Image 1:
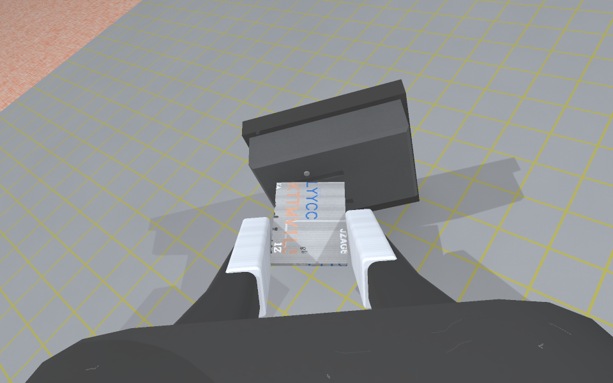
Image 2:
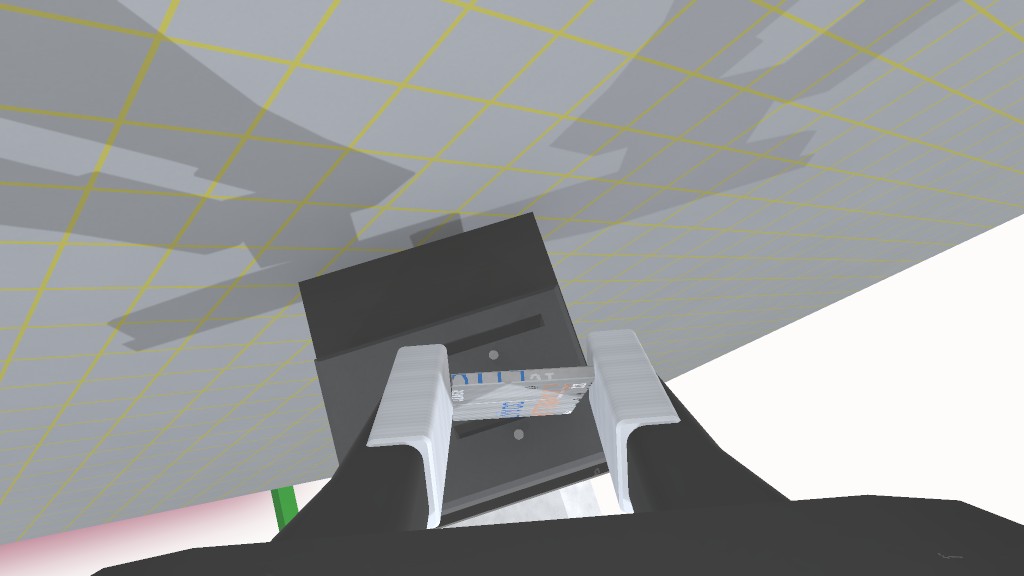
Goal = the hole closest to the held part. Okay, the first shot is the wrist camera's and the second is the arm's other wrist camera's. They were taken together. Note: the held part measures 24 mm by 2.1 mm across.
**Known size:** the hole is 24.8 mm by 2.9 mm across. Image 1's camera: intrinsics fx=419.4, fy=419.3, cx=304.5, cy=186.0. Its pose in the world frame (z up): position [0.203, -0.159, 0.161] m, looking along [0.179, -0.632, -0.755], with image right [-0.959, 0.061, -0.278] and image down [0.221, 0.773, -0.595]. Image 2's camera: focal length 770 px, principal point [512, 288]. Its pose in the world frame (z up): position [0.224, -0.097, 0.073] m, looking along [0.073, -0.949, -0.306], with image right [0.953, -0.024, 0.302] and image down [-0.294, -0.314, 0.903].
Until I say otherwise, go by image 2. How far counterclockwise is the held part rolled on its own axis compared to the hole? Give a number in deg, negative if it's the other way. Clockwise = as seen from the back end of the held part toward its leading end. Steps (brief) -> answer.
Across its leading end, its midline runs from [453, 416] to [569, 408]
Matched to the hole, that would run from [455, 429] to [567, 395]
So it's rolled about 13° clockwise
Final answer: -13

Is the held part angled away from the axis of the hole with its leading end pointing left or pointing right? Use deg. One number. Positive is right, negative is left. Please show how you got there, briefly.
Leading end at [511, 412]
30 mm back along its center line: [523, 378]
If it were straight, that would be at [507, 383]
The difference has a component of 15.7 px right
At about 5.97 px/mm, that's 15.7 / 5.97 = 2.6 mm
Its back end leans asin(2.6 / 30) = 5° that way, so its leading end points left
Final answer: -5

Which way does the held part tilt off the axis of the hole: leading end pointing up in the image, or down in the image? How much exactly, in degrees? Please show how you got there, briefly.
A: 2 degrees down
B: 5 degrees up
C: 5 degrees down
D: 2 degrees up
Leading end at [511, 412]
30 mm back along its center line: [523, 378]
If it were straight, that would be at [507, 383]
The difference has a component of 5.2 px up in the image
At about 5.89 px/mm, that's 5.2 / 5.89 = 0.9 mm
Its back end leans asin(0.9 / 30) = 2° that way, so its leading end points down in the image
Final answer: A

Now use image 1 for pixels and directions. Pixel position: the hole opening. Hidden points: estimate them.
[310, 180]

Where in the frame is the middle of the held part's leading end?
[310, 183]

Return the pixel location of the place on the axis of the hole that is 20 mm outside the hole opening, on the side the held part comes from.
[314, 227]

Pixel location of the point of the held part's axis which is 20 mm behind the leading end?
[309, 231]

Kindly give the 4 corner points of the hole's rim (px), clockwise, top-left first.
[276, 185], [342, 170], [344, 175], [278, 190]

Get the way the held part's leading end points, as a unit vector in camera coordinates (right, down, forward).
[0.03, -0.79, 0.61]

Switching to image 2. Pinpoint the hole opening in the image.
[512, 414]

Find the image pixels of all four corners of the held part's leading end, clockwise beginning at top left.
[452, 411], [569, 403], [570, 413], [453, 421]

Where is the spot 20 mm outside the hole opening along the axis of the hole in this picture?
[509, 397]

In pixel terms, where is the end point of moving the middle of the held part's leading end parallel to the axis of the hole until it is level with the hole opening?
[511, 413]

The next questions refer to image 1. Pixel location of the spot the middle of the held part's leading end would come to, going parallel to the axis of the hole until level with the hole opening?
[310, 180]
